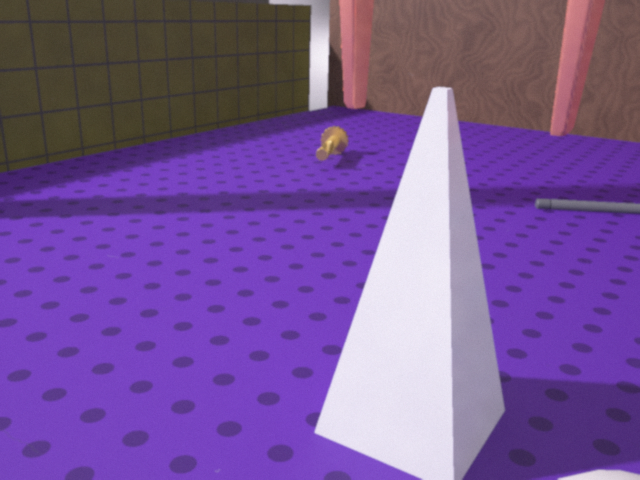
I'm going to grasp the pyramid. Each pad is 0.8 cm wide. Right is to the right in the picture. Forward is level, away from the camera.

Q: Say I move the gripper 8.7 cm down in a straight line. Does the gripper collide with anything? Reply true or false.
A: false
